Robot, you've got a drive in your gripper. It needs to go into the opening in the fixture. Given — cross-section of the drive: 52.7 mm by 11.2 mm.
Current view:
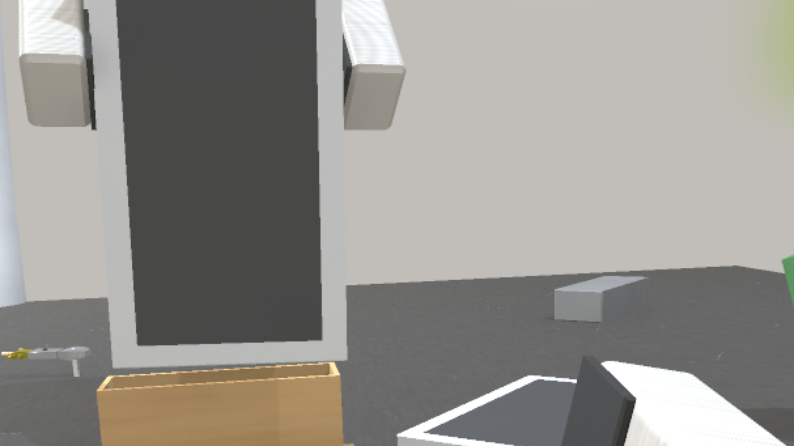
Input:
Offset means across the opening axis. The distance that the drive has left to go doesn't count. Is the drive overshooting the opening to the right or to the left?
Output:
right

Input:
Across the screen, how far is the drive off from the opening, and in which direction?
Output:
3 mm to the right

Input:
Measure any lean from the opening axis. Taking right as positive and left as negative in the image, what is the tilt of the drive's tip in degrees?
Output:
-2°

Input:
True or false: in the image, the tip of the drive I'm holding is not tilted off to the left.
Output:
False

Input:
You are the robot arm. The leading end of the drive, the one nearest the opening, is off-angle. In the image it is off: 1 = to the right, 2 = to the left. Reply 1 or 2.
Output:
2

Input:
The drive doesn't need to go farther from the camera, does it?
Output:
Yes, it does.

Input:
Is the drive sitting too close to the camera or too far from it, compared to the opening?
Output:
Too close

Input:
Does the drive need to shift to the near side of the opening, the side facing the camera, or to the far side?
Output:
far
